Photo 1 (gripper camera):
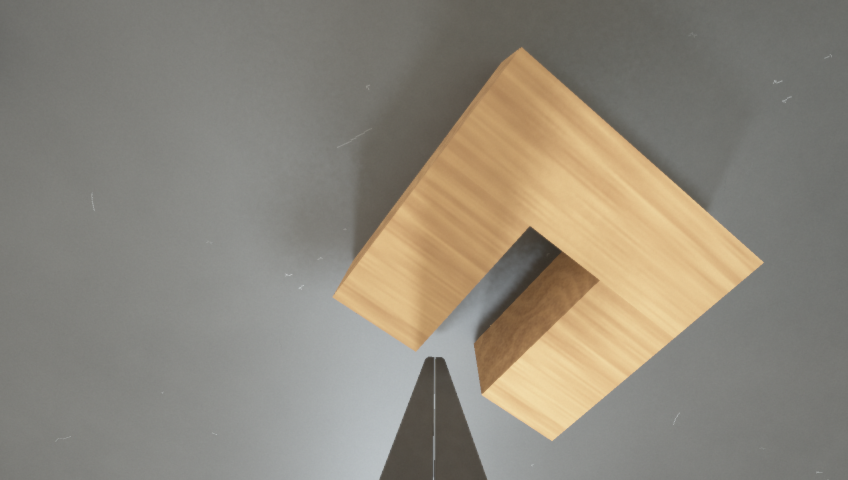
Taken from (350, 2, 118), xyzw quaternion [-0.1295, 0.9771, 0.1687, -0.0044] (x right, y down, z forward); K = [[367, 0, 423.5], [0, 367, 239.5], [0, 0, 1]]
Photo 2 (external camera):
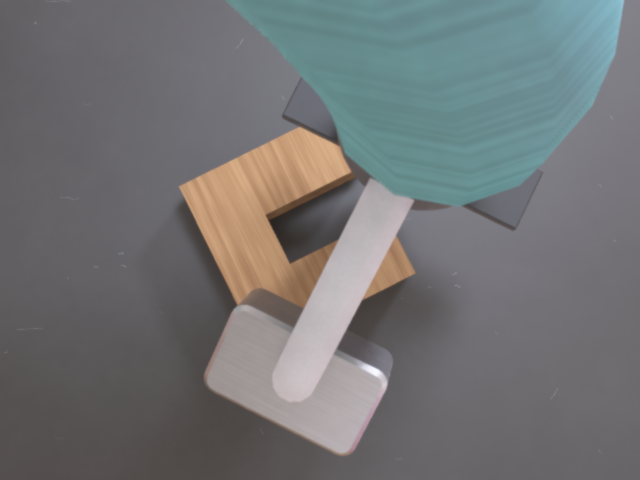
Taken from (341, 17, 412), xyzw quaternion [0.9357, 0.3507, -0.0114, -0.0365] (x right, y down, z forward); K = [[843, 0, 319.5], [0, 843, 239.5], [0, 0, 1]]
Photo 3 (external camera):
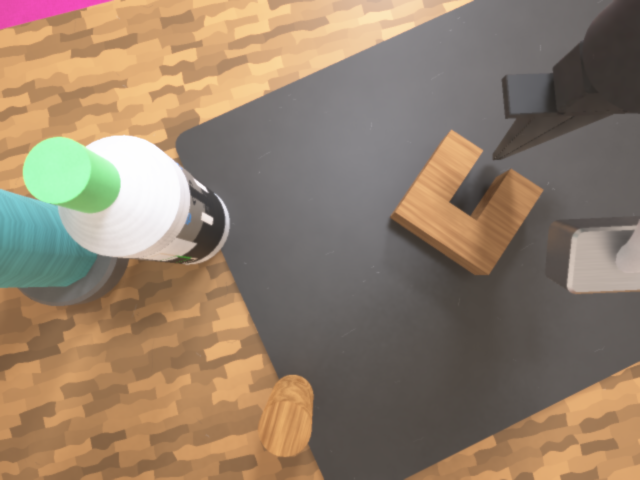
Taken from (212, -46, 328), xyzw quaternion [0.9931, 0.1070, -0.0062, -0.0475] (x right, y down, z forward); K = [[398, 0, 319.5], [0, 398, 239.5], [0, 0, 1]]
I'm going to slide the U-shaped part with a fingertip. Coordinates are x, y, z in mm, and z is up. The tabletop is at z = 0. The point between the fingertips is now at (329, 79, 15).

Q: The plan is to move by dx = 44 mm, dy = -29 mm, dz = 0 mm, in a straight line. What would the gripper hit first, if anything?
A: The U-shaped part

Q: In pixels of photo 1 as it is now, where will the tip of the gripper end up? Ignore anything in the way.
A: (322, 252)

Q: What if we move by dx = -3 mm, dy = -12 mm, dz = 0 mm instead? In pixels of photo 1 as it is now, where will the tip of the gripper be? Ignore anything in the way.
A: (453, 333)

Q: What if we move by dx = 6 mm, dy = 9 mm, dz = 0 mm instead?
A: (409, 379)
